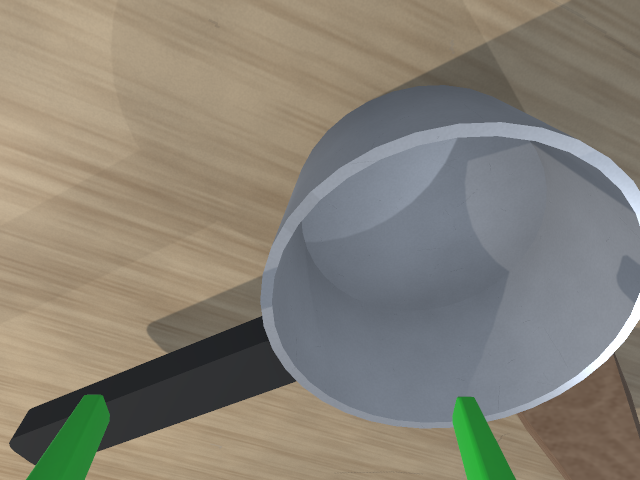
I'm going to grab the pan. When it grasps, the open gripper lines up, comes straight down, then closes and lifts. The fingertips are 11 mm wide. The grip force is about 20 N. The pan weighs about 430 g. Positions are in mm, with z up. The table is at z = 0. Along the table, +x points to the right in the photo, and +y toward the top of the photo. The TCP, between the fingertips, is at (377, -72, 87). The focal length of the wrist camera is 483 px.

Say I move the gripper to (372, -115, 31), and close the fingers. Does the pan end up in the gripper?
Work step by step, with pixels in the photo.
Open fingertips: (170, 361) and (394, 363)
Their height above the table: 31 mm
Way in: a finger hits the pan at (409, 424).
Answer: No

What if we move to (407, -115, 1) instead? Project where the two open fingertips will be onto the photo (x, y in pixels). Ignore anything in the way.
(263, 312) and (462, 313)

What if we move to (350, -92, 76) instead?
(47, 421) and (347, 422)

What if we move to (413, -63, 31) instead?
(261, 257) and (524, 258)

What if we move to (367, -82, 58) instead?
(115, 353) and (397, 354)

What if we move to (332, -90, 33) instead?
(53, 317) and (296, 319)

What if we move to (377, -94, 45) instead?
(164, 350) and (418, 352)
